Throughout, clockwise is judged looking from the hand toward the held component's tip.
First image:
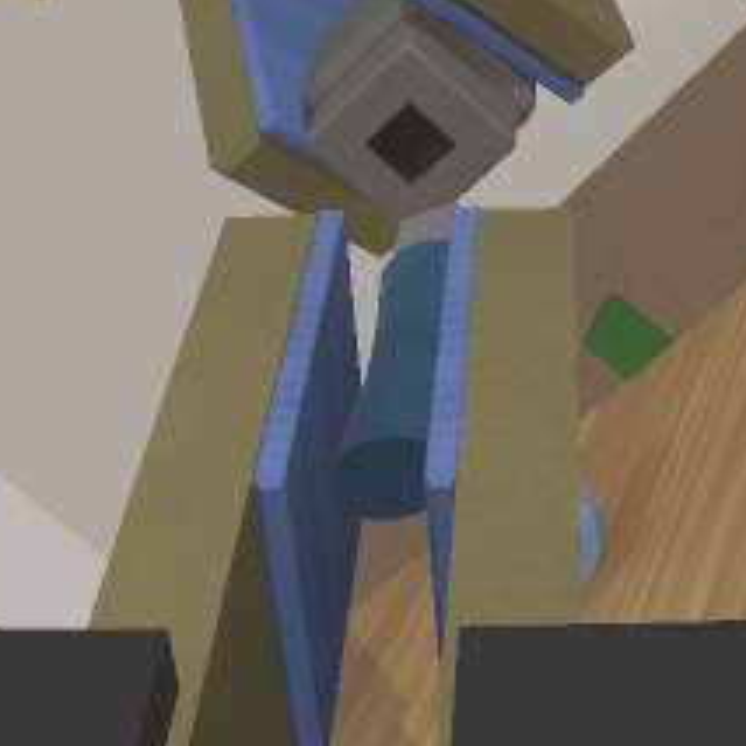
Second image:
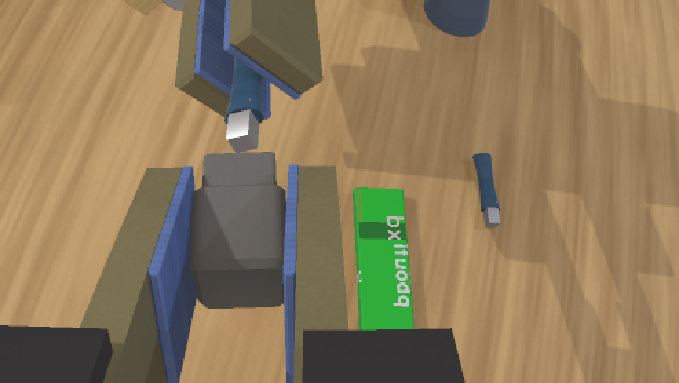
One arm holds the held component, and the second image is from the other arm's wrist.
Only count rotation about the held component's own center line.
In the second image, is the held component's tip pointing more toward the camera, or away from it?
Toward

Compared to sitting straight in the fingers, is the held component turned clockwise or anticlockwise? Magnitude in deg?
22° anticlockwise

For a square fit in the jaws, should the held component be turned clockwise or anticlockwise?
Clockwise
